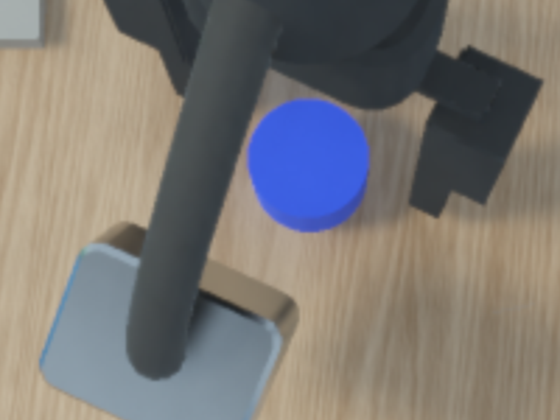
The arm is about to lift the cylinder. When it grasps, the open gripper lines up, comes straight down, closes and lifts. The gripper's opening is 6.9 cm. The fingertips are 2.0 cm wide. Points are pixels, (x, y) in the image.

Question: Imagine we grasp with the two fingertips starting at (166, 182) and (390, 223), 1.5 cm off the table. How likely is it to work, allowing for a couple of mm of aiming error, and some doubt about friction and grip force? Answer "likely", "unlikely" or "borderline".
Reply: likely
